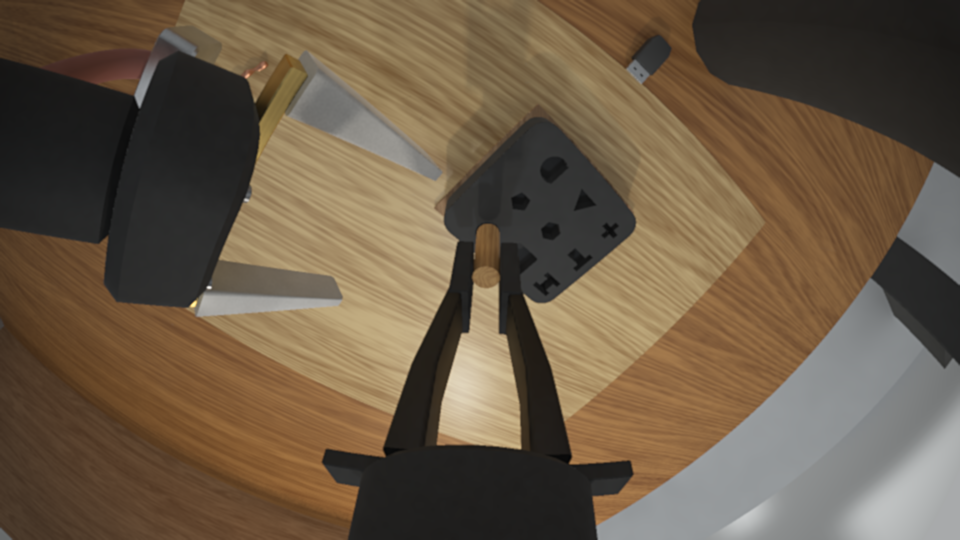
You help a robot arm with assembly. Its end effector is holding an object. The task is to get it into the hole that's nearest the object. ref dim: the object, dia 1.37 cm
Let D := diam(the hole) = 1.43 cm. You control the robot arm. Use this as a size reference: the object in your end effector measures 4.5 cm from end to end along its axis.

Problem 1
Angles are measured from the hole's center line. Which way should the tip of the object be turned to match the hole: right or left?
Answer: Left
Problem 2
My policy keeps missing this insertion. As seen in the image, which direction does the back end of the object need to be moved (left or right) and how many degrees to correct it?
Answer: Right, 4 degrees
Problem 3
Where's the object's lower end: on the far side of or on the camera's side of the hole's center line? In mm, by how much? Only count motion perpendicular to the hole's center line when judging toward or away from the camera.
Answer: 3.2 mm to the camera's side
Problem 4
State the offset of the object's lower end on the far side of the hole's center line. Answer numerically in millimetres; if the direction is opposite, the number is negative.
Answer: -3.2
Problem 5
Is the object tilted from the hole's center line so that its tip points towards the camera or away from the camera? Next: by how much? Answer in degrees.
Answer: 4° towards
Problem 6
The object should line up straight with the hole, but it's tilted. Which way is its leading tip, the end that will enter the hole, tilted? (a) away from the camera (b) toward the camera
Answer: b
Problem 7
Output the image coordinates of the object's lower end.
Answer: (488, 233)
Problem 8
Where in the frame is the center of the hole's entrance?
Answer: (487, 232)
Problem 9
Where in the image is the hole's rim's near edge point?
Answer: (486, 222)
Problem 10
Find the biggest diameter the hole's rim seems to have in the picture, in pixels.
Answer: 23
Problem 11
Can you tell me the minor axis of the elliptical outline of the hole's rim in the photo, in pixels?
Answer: 20
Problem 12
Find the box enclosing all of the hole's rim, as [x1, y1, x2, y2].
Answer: [476, 222, 498, 242]
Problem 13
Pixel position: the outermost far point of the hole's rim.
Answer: (488, 242)
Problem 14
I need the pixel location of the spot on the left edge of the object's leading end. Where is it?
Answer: (476, 234)
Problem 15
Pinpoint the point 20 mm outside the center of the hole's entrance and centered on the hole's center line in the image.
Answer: (488, 247)
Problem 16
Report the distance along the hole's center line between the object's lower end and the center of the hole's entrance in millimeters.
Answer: 8.3 mm
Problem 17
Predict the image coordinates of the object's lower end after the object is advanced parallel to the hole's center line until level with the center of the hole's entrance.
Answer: (487, 228)
